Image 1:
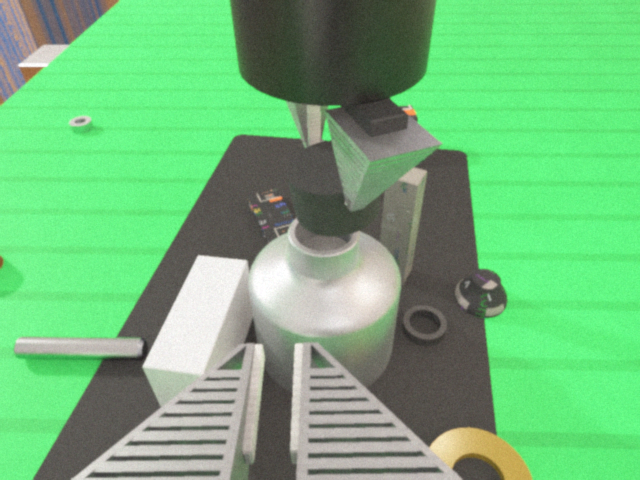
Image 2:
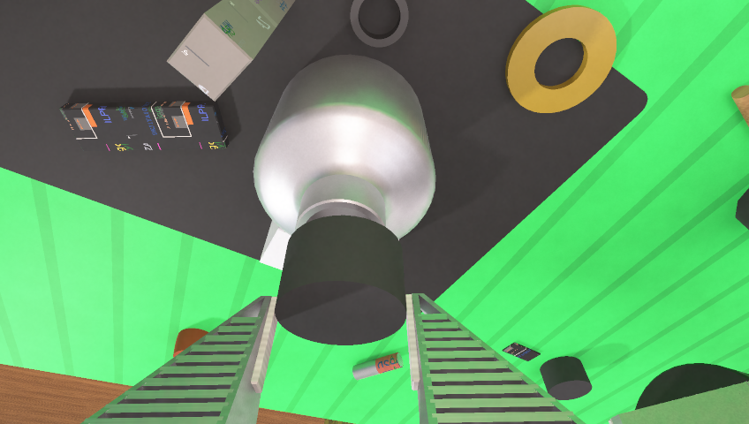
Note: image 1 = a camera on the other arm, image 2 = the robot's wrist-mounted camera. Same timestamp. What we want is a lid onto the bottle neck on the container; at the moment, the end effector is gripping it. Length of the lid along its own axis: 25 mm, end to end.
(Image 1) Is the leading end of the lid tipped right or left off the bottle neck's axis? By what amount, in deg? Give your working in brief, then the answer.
Leading end at (337, 207)
20 mm back along its center line: (332, 174)
If it were straight, that would be at (337, 172)
The difference has a component of 5.1 px left
At about 2.2 px/mm, that's 5.1 / 2.2 = 2.3 mm
Its rear end leans asin(2.3 / 20) = 7° that way, so its leading end points right
Answer: right, 7 deg

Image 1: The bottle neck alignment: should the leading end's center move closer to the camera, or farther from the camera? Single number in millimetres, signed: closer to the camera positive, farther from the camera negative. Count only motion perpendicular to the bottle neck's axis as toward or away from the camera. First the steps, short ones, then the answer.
Image 1: leading end at (337, 207), bottle neck at (323, 230)
Image 2: leading end at (345, 253), bottle neck at (340, 236)
Let g be the gap along the axis, d the offset away from image 1's camera, and s the offset to the right in image 1
s ≈ 6.7 mm
In image 1 it looks 11.3 mm out along the axis: 0.75 g + 0.66 d - 0.01 s = 11.3
In image 2 it looks 2.1 mm across the axis (right is positive): -0.97 d + 0.25 s = 2.1
Solving: g = 15.5 mm, d = -0.4 mm
Answer: -0.4
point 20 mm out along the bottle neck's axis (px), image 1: (323, 199)
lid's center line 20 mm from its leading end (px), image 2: (341, 303)
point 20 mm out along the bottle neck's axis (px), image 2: (337, 274)
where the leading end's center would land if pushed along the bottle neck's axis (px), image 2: (347, 224)
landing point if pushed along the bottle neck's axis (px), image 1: (337, 231)
